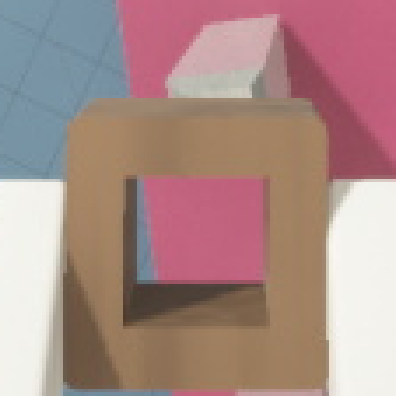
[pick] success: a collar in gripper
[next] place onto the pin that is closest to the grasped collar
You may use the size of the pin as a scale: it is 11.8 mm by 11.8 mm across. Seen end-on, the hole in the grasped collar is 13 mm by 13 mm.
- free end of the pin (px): [220, 125]
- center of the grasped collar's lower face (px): [200, 216]
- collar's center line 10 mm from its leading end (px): [197, 237]
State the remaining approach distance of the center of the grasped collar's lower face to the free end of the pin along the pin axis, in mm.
Unclear from nearly end-on: probably 16 to 33 mm. A side view would settle it.
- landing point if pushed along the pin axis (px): [216, 169]
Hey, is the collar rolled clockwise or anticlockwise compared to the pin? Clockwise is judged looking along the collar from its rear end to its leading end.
clockwise
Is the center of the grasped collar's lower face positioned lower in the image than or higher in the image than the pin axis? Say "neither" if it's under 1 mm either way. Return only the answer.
lower
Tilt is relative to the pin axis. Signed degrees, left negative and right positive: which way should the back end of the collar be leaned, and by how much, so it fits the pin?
-4°
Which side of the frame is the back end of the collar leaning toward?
Right
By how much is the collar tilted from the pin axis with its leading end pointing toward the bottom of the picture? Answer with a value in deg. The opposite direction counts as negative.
4
